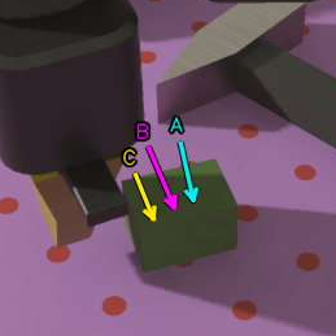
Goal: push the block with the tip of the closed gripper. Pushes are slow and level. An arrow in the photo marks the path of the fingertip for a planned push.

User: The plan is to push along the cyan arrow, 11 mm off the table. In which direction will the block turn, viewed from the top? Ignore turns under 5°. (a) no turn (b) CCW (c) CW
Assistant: c

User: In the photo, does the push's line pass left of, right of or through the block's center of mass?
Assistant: Right of it
